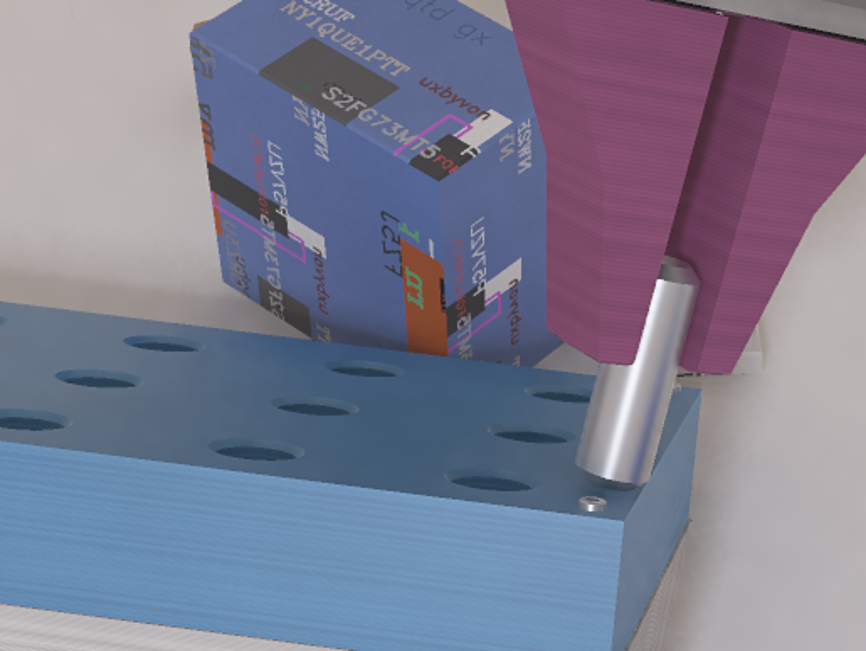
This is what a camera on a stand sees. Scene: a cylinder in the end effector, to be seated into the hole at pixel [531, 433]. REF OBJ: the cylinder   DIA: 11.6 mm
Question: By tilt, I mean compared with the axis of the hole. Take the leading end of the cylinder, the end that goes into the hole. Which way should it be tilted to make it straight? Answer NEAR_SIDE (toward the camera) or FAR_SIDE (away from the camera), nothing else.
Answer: NEAR_SIDE

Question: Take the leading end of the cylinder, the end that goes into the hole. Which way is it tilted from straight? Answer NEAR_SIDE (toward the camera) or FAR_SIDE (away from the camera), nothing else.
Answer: FAR_SIDE

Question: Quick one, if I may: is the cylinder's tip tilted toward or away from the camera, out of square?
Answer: Away

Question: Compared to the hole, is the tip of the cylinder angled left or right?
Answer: Left.

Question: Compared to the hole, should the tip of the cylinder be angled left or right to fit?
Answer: Right.

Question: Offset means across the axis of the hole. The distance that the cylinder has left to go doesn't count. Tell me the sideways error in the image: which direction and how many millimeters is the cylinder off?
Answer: Right, 12.7 mm

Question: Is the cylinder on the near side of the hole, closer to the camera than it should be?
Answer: Yes

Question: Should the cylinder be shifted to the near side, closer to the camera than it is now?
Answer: No
